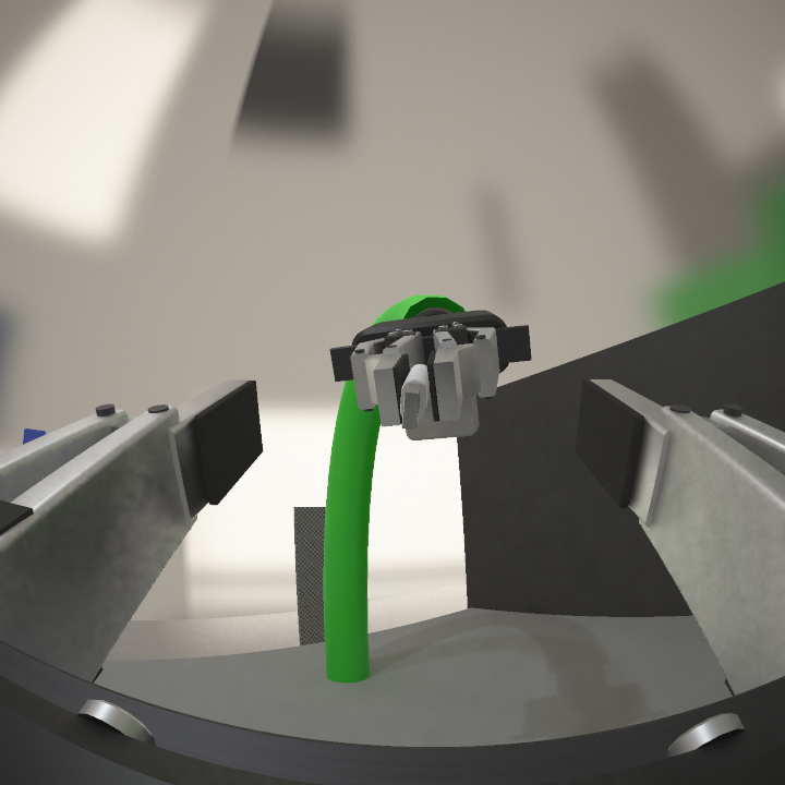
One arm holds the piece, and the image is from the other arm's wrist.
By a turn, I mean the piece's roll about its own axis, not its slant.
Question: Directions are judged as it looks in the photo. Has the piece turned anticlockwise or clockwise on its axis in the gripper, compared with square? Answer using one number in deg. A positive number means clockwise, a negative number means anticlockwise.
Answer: 12
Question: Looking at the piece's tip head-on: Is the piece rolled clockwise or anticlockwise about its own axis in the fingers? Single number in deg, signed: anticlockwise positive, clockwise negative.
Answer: -12
